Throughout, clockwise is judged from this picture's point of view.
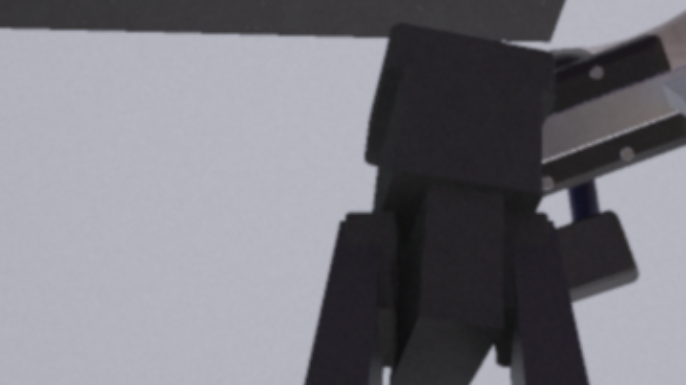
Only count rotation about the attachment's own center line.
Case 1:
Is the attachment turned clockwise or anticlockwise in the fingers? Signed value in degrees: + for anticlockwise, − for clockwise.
-12

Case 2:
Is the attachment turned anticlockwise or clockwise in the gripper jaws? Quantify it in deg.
Clockwise, 12°

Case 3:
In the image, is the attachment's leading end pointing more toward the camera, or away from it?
Away
